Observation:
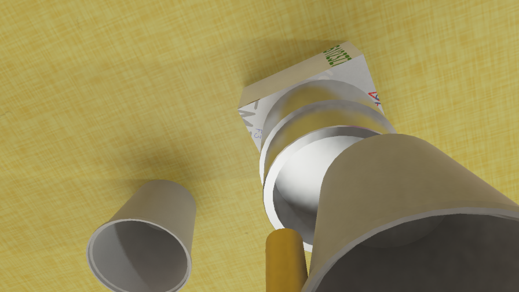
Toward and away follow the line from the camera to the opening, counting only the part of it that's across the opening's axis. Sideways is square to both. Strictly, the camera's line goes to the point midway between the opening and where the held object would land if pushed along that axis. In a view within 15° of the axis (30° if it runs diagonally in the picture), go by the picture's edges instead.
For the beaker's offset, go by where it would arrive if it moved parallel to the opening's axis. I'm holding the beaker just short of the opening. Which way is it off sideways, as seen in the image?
Right.
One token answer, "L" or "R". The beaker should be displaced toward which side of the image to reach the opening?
L
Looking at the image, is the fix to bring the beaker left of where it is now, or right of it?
The fix is to bring it left.
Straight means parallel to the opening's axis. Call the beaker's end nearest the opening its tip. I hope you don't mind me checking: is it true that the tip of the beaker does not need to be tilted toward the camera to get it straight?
No
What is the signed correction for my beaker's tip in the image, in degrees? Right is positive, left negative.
-2°
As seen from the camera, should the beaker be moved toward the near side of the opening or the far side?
far
